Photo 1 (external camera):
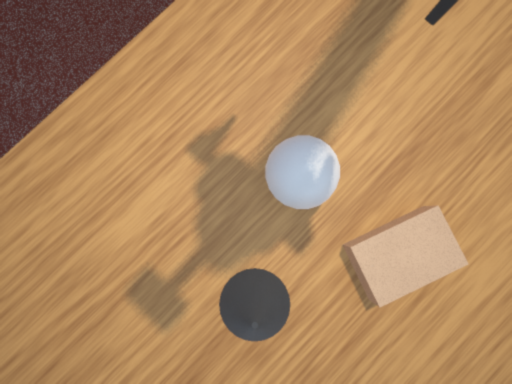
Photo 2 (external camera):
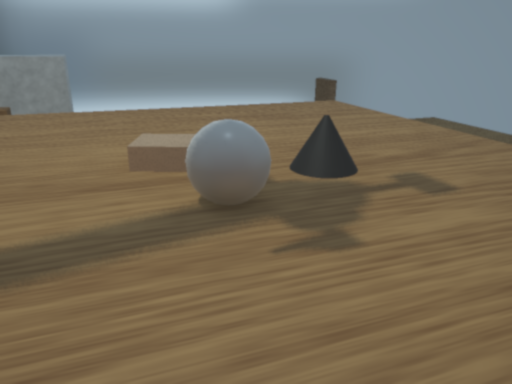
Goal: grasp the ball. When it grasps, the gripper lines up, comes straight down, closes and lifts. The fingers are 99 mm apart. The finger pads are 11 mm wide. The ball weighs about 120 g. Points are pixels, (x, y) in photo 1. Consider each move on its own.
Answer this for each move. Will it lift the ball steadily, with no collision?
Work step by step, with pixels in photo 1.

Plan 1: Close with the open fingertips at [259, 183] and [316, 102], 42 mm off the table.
Way in: clear.
The fingers overlap it by 23 mm from their tips.
They meet a corner or a slope.
That's too steep for friction to hold.
Answer: No.

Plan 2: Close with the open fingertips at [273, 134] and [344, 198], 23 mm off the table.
Way in: clear.
The fingers overlap it by 49 mm from their tips.
Width at the pads: 70 mm
Once gripped, the pads press on it about 10° from head-on.
Weight: about 120 g
Center of mass: [301, 172], 13 mm horizontally from the middle of where it's gripped
The pads can hold that.
Answer: Yes.
